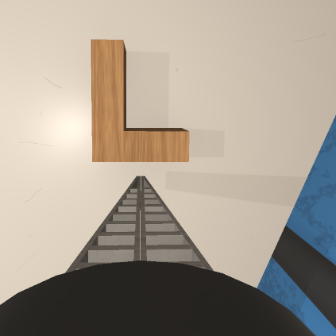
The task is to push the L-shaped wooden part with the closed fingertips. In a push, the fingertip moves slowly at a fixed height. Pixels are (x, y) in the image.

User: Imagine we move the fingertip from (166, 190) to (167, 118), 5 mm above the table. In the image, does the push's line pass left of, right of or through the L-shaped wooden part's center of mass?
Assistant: Right of it

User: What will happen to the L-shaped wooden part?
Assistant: It slides, and turns counterclockwise by about 35° (seen from above).
